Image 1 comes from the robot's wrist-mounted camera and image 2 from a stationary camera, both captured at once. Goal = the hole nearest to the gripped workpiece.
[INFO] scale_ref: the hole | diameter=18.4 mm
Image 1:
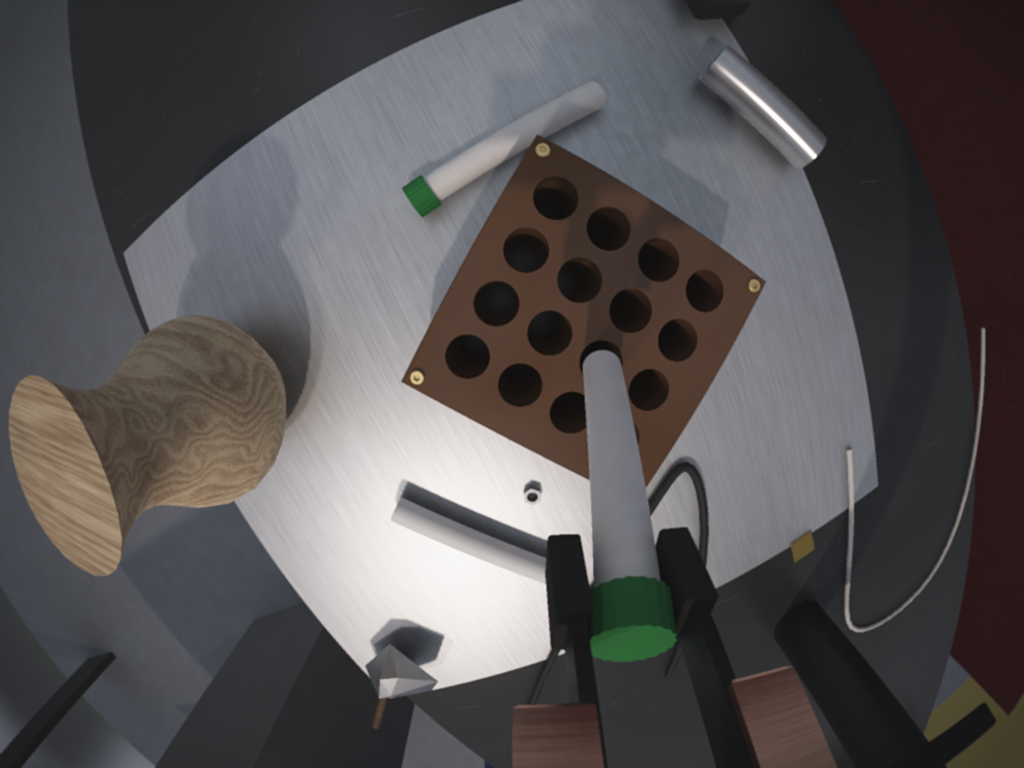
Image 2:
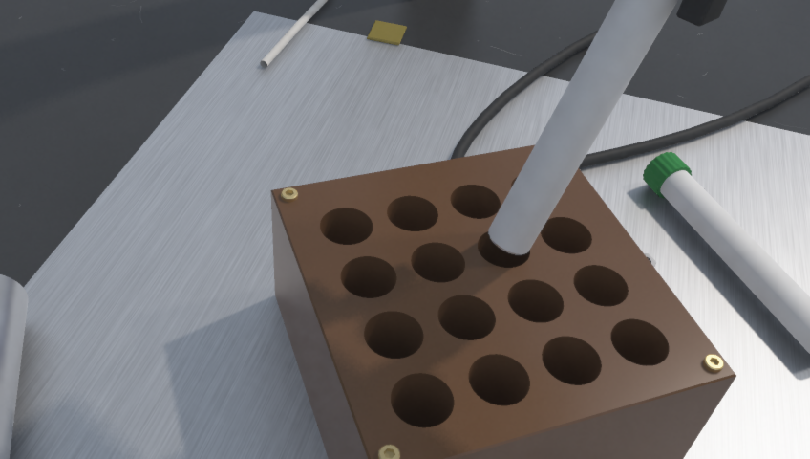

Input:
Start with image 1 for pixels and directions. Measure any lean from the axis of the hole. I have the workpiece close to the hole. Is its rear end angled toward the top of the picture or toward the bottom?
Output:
Bottom
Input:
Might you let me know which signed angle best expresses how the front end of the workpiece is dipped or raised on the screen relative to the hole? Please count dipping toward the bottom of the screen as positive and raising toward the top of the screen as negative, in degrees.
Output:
-19.8°
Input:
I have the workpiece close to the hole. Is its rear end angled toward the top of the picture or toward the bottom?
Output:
Bottom
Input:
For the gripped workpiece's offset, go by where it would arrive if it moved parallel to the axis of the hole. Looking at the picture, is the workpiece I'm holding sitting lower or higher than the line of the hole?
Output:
lower
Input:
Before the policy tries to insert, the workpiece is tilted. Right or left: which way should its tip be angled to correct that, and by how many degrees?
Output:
Left, 5.8 degrees
